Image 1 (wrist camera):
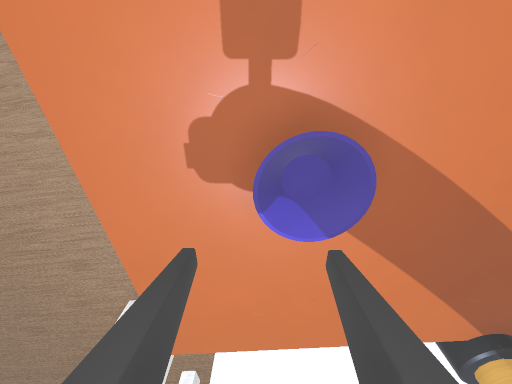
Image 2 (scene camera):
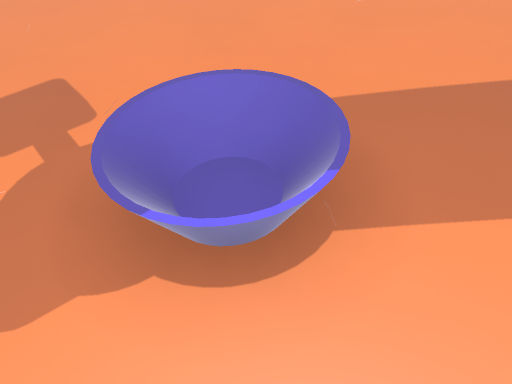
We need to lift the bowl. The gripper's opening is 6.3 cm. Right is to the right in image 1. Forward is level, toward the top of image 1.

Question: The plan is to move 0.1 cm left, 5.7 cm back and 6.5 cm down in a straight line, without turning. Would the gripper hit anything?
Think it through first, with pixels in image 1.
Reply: Path of the gripper's tip: [261, 257] to [259, 254]
Height above the table: 10.0 cm to 3.5 cm
Nothing is in the way.
Answer: No.
